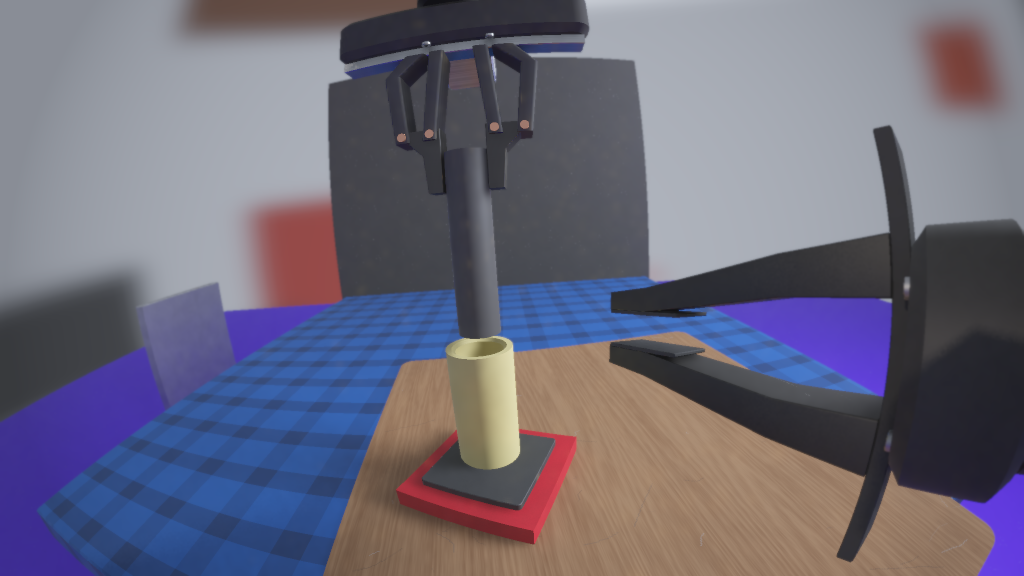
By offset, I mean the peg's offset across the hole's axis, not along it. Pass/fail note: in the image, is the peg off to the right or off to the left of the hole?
Off to the right
